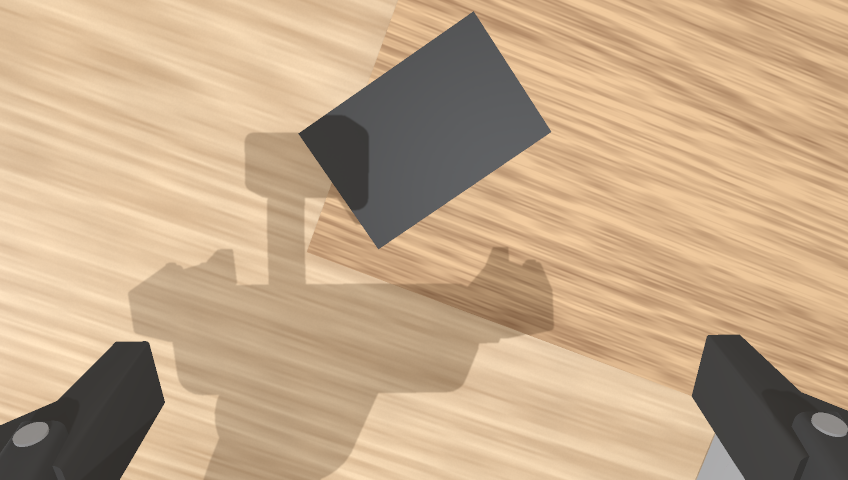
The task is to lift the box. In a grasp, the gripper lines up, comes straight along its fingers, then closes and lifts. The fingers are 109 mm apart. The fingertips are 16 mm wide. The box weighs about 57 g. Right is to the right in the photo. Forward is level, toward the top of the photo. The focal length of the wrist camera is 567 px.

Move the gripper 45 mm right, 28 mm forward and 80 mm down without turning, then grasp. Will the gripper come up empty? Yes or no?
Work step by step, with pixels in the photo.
Open fingertips: [397, 212] and [720, 209]
Their height above the table: 67 mm
Way in: a finger hits the box at [378, 249].
Answer: Yes

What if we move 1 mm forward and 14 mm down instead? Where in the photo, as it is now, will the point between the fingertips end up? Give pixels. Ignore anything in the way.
[427, 344]

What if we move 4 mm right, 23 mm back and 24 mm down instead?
[443, 426]

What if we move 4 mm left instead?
[408, 371]

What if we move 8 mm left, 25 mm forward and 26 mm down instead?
[394, 235]
